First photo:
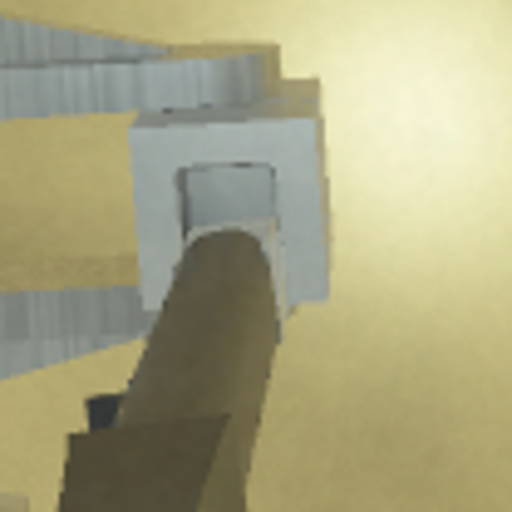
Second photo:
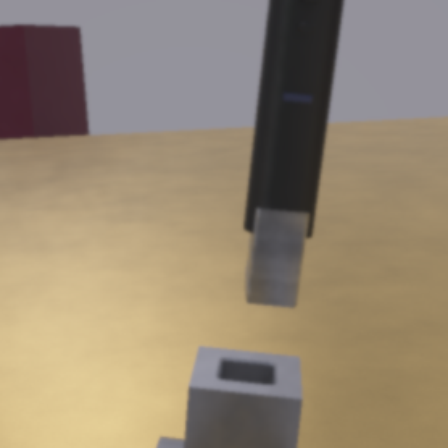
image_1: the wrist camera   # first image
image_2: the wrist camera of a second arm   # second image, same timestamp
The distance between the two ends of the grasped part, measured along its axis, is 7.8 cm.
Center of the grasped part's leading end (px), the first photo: (239, 264)
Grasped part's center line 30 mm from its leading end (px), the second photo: (302, 31)
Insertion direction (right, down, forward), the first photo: [0.18, -0.05, 0.98]
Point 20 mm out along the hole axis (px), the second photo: (263, 203)
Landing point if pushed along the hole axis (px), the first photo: (246, 240)
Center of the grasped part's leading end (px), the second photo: (269, 297)

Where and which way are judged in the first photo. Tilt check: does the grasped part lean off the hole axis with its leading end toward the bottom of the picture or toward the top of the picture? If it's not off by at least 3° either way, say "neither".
neither
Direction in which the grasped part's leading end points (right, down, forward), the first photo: [0.19, -0.07, 0.98]
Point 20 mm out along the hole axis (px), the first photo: (208, 272)
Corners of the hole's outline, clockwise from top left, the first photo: (176, 171), (271, 165), (278, 259), (183, 264)

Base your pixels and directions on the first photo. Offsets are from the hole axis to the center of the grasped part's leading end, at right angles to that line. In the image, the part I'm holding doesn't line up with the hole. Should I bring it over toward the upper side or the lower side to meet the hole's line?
upper

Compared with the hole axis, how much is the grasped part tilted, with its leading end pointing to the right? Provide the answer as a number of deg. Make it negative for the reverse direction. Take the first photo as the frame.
+1
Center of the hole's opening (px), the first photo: (227, 215)
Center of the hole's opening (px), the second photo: (247, 370)

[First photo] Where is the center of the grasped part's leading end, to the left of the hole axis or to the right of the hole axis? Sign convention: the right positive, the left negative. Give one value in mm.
+1.3
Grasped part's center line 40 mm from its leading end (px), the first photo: (185, 438)
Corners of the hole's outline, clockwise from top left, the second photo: (221, 357), (275, 363), (274, 384), (217, 378)
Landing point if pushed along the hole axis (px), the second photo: (262, 368)

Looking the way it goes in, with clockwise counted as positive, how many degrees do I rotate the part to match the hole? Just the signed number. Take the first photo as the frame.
+5

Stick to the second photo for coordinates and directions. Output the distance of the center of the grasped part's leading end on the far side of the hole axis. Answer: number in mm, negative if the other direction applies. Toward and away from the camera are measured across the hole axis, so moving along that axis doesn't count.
+1.2

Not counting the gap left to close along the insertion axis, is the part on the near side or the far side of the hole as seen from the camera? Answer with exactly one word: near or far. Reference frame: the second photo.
far

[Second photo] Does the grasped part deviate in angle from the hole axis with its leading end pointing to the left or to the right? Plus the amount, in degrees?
Left, 1°

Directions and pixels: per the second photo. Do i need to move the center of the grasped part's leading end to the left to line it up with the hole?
Yes

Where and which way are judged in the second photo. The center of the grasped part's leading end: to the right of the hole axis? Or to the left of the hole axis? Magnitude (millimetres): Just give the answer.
Right, 1.7 mm
